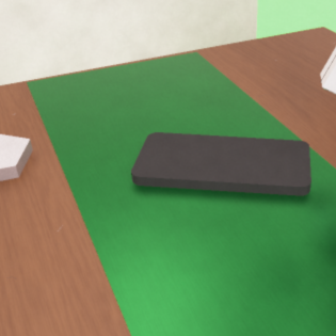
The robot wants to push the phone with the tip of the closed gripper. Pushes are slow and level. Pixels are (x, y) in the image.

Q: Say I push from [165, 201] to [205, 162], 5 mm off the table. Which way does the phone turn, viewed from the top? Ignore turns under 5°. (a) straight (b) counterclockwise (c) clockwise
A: c
